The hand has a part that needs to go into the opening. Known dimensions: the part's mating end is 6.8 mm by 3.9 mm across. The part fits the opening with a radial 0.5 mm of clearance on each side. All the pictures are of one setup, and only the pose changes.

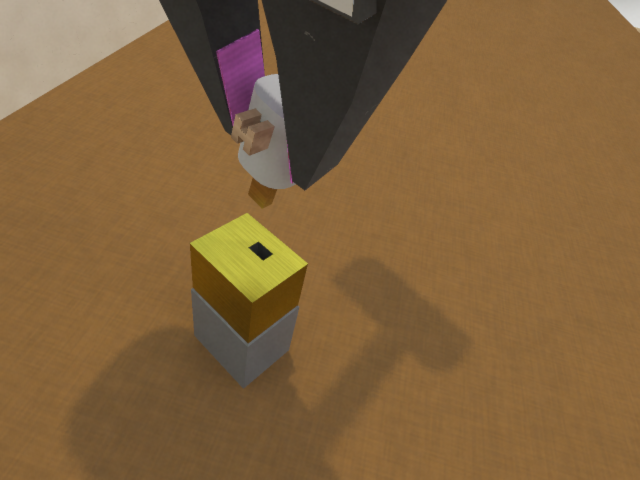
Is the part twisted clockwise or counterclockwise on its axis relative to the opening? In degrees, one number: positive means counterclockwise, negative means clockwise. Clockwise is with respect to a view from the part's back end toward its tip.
0
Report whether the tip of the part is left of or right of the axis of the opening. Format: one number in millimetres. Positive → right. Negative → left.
-2
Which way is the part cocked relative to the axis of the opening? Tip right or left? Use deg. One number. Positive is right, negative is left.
-9
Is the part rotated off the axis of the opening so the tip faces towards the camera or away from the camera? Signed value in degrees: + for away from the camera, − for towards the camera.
6
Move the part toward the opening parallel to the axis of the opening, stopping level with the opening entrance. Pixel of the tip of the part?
[254, 251]
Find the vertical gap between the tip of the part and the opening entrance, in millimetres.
24 mm

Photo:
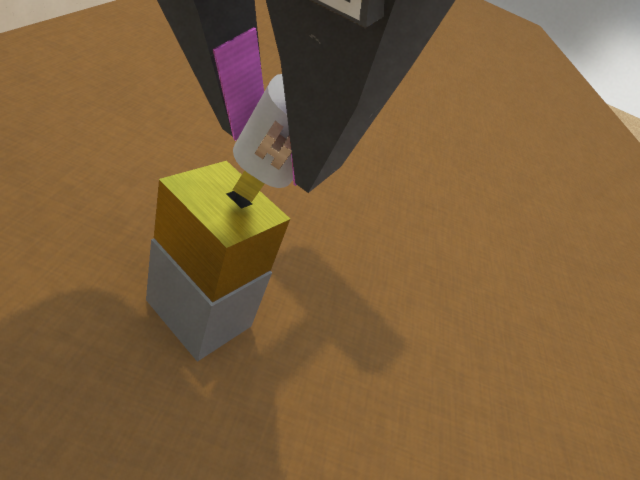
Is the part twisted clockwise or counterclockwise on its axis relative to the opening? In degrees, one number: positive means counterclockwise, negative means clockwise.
30
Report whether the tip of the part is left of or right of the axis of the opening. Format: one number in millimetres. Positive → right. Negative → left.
1
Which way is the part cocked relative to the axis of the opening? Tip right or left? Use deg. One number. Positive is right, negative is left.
-13
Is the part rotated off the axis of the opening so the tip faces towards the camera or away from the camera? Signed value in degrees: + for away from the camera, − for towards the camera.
9
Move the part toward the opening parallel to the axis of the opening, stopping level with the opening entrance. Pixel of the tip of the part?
[241, 201]
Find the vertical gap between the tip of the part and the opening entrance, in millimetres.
4 mm

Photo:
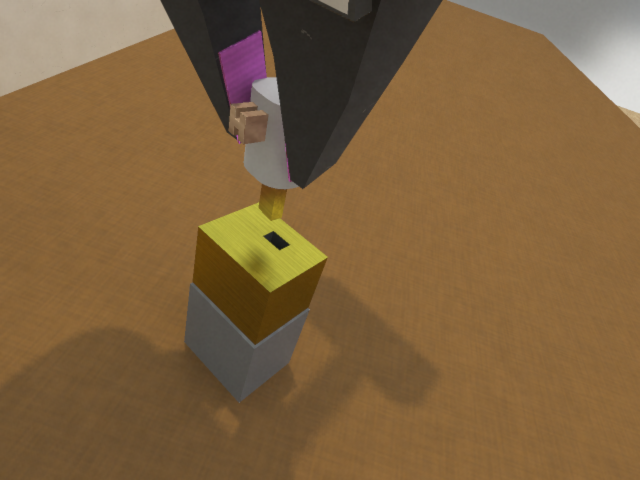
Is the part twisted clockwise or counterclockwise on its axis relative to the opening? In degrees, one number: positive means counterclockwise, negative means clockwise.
-10
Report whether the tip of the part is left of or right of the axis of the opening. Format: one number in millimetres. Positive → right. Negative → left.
-4
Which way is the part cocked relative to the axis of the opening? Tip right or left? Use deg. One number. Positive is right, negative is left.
3
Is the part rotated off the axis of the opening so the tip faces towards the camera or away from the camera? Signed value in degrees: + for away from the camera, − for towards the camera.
-1
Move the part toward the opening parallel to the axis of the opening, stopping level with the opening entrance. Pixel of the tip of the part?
[264, 237]
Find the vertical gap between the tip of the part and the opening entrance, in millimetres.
10 mm

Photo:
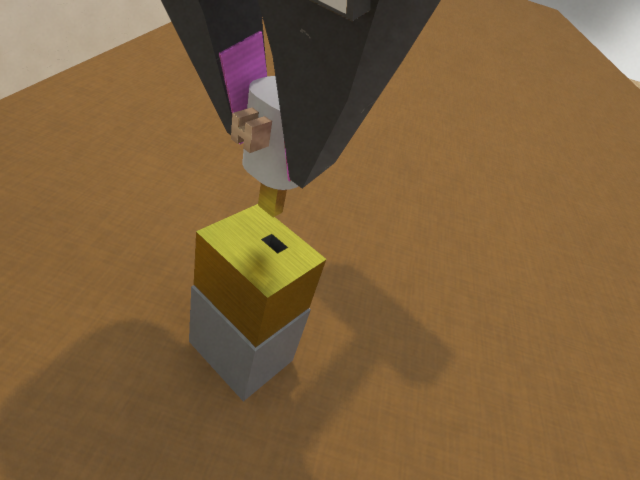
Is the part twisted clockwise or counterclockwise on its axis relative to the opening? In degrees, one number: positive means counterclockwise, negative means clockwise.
0
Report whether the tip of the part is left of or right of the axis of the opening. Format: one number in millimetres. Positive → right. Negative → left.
-3
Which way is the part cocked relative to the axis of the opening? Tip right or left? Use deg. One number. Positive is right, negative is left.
2
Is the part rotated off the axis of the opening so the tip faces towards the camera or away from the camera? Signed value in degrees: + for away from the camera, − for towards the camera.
2
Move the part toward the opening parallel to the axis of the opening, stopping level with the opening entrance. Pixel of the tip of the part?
[265, 234]
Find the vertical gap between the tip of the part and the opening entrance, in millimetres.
10 mm

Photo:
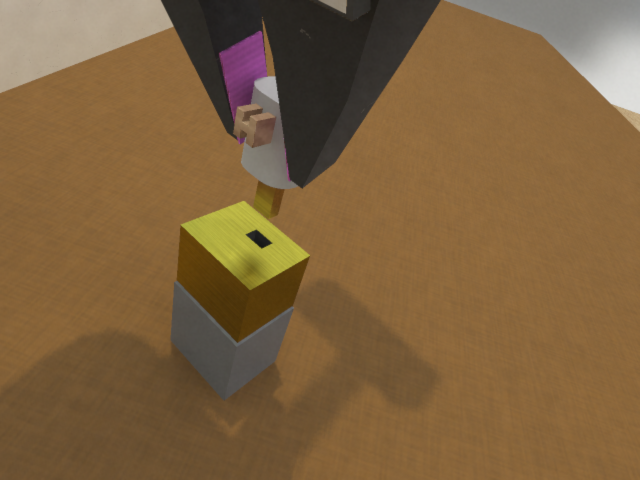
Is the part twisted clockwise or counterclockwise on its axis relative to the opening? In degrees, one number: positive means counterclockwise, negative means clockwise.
0
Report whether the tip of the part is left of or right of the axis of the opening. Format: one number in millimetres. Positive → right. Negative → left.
0
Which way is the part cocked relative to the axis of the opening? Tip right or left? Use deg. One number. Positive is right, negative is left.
0
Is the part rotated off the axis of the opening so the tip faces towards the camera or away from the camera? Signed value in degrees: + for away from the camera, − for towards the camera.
0
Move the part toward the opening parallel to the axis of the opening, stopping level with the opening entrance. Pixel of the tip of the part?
[259, 238]
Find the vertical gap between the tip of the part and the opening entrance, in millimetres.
11 mm

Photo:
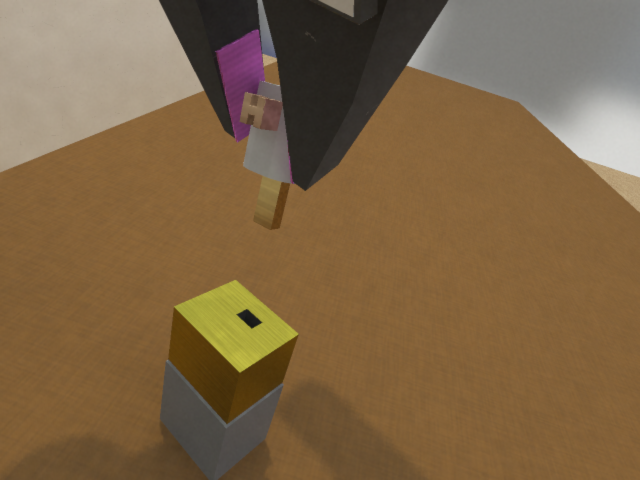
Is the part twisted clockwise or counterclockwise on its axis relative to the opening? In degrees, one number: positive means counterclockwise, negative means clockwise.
1
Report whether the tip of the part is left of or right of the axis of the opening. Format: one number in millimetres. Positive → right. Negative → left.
-2
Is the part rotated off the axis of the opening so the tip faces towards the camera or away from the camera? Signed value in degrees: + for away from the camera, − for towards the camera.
-12
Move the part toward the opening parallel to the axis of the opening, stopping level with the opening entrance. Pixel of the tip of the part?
[244, 317]
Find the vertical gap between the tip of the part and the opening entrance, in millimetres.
36 mm

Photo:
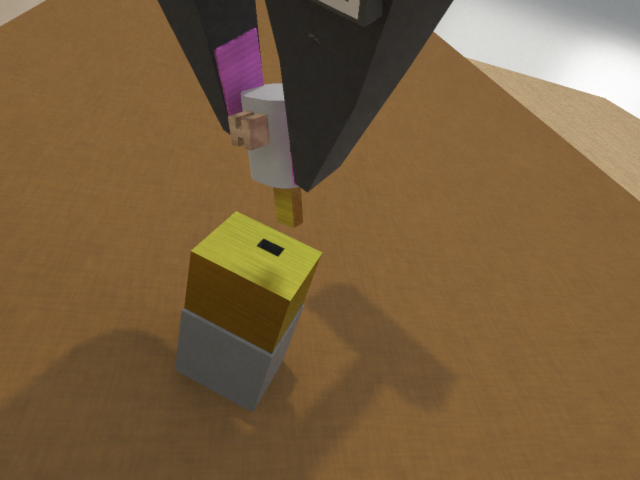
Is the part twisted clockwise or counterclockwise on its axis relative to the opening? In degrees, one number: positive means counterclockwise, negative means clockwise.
-18
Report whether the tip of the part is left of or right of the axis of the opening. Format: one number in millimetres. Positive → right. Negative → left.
4
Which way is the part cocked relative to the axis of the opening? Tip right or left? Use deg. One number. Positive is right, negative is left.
18
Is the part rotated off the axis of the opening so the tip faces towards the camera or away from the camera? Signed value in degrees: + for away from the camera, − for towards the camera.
-5
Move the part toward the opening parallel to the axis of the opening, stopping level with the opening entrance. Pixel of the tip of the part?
[280, 252]
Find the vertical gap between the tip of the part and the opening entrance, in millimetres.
12 mm
